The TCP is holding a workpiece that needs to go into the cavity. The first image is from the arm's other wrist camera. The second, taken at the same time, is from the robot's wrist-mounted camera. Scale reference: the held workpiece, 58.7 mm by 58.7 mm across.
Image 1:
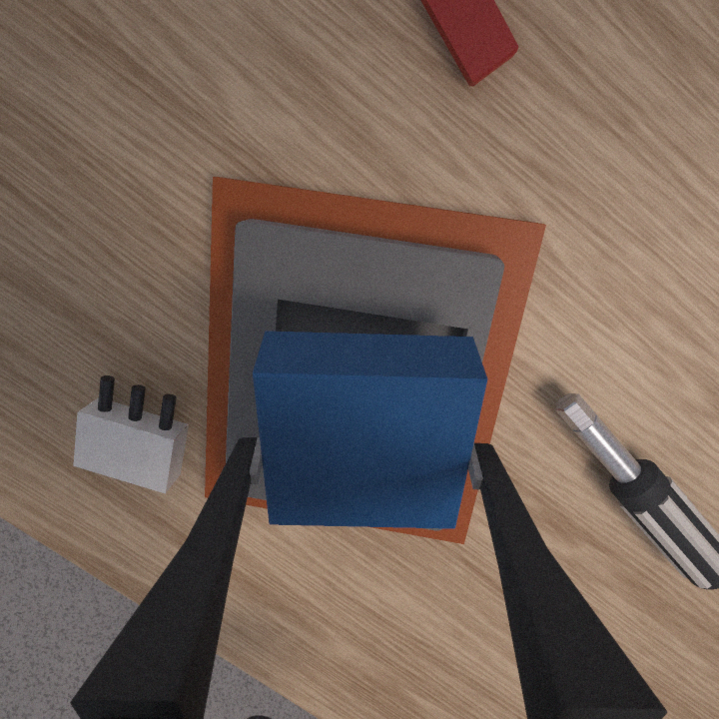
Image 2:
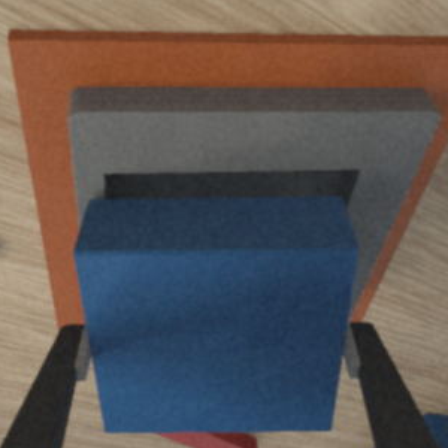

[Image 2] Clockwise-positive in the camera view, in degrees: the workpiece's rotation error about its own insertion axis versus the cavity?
-5°

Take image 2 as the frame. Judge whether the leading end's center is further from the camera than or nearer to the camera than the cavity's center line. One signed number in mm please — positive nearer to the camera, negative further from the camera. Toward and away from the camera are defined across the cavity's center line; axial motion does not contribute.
-1

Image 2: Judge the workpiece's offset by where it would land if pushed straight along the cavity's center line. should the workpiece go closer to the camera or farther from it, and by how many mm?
closer to the camera, 1 mm

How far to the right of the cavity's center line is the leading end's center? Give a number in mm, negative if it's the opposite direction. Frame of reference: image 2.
-3

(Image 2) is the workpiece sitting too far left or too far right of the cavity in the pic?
too far left

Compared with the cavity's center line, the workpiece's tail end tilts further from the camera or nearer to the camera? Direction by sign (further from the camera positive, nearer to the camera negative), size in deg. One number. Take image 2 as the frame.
-14

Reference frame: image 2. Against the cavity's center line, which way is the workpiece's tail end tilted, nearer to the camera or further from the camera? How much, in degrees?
14 deg nearer
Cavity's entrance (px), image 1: [359, 400]
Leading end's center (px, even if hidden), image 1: [365, 412]
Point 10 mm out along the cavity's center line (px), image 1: [356, 413]
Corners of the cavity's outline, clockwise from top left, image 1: [277, 299], [468, 328], [432, 491], [265, 462]
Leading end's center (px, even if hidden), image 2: [216, 292]
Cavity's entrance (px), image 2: [222, 254]
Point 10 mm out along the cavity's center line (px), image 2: [227, 284]
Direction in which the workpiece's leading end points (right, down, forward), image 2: [0.00, -0.56, 0.83]
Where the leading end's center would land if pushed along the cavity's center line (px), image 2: [211, 259]
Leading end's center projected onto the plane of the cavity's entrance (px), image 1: [368, 397]

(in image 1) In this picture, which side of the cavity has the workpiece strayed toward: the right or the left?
It has strayed toward the right.

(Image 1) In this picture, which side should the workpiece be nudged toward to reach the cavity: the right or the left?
It should be nudged toward the left.

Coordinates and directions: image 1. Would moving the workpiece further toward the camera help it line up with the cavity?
No

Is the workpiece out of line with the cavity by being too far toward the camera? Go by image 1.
Yes
